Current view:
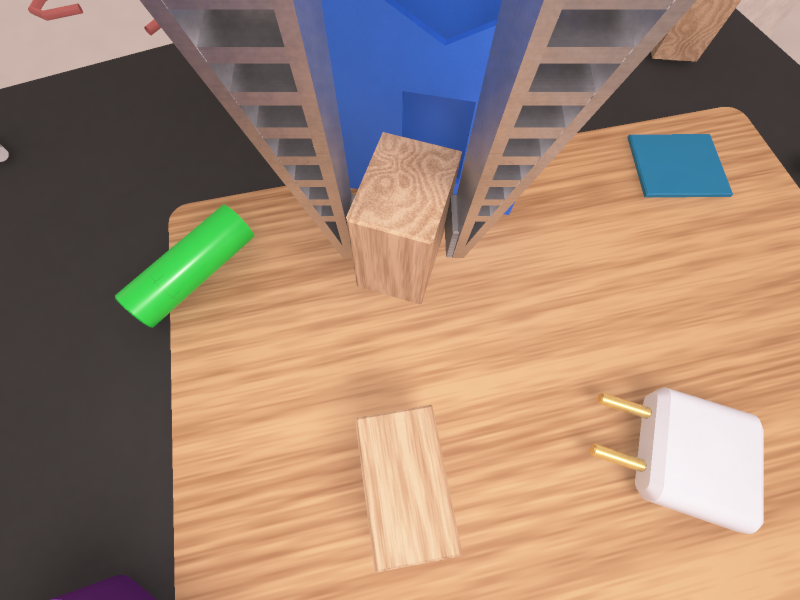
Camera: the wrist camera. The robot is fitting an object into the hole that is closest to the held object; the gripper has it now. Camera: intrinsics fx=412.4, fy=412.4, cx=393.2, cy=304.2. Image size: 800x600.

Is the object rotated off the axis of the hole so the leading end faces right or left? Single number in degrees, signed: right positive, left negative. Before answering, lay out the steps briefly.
Leading end at (418, 186)
30 mm back along its center line: (391, 259)
If it were straight, that would be at (400, 262)
The difference has a component of 9.2 px left
At about 3.2 px/mm, that's 9.2 / 3.2 = 2.9 mm
Its rear end leans asin(2.9 / 30) = 6° that way, so its leading end points right
Answer: 6
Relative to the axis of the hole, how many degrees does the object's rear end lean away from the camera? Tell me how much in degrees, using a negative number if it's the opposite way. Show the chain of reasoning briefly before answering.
If it were straight, the object would be seen about 52° from end-on
It's seen about 51° from end-on
Its rear end leans 52 - 51 = 1° toward the camera, so its leading end points away from the camera
Answer: -1
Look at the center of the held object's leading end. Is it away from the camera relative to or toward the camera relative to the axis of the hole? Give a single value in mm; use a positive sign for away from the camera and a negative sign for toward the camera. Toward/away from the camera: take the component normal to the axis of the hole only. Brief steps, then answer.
Leading end at (418, 186), hole at (433, 142)
Gap along the axis ≈ 27.3 mm
Pushed straight in, it lands at (432, 126)
Its miss has a component of 15.9 px toward the camera
Scale that way ≈ 2.04 px/mm
Offset = 15.9 / 2.04 = 7.8 mm
Answer: -7.8
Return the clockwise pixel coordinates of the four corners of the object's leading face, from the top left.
(385, 132), (460, 150), (443, 227), (386, 212)
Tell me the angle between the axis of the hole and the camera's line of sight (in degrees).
46
